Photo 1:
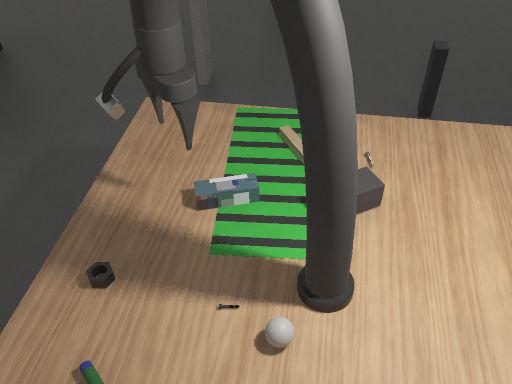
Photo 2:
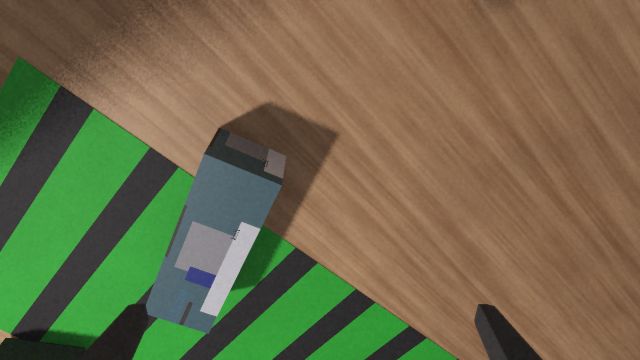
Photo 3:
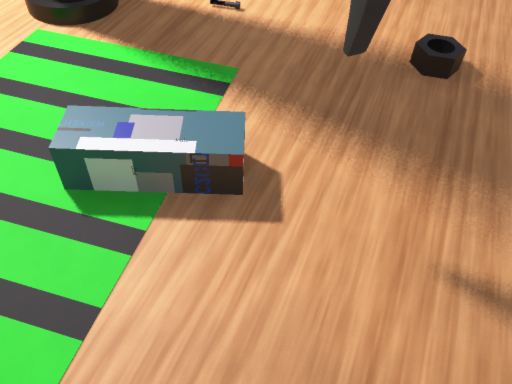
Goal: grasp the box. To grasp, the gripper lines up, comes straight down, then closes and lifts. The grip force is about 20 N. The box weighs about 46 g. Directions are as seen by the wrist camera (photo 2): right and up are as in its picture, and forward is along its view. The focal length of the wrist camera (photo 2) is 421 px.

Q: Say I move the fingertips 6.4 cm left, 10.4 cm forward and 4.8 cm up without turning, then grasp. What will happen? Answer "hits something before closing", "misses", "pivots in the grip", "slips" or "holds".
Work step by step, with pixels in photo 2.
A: Open fingertips: (107, 160) and (284, 161)
Their height above the table: 2.5 cm
Way in: clear.
The fingers overlap it by 1.2 cm from their tips.
They meet a corner or a slope.
That's too steep for friction to hold.
Answer: slips

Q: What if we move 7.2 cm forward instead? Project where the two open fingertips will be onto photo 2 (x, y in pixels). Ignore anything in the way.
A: (212, 261) and (417, 262)

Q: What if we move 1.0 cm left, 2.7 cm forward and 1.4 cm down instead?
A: (151, 327) and (419, 328)

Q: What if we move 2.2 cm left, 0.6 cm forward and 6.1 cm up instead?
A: (83, 102) and (396, 105)

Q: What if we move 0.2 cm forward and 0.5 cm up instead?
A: (150, 292) and (472, 293)

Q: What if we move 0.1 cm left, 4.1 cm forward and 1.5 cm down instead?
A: (188, 317) and (434, 318)

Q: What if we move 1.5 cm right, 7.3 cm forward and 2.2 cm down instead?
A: (246, 309) and (450, 309)
